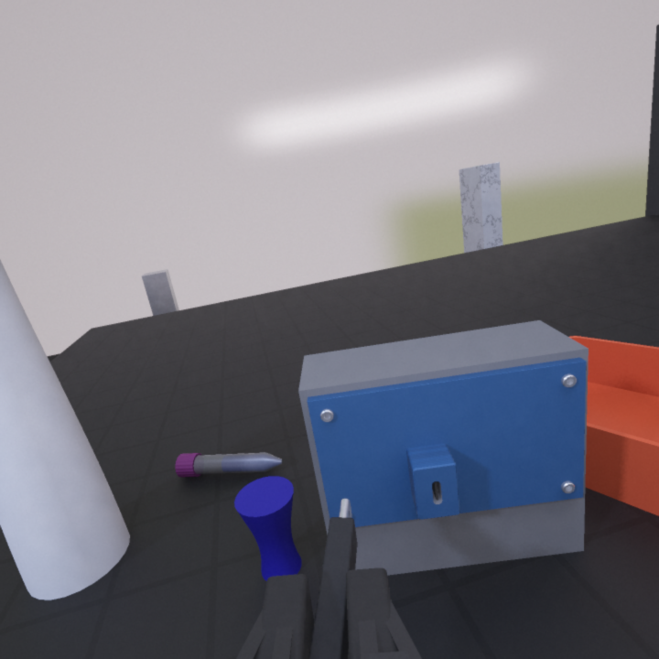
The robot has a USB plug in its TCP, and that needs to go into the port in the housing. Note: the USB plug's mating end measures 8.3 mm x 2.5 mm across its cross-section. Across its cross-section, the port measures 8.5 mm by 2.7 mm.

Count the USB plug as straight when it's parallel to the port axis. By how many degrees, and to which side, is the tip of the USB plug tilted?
11° to the right

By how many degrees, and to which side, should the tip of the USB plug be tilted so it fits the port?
11° to the left

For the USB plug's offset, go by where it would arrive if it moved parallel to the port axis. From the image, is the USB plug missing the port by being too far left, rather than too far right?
Yes

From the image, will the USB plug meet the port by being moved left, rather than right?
No

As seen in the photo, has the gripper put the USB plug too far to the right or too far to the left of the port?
It has put it too far to the left.

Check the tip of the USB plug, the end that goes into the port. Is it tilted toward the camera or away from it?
Toward the camera

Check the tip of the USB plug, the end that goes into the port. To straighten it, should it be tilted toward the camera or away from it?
Away from it

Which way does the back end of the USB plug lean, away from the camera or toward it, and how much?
Away from the camera, 11 degrees.

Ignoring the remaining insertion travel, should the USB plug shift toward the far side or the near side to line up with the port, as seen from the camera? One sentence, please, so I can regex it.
It should shift toward the far side.
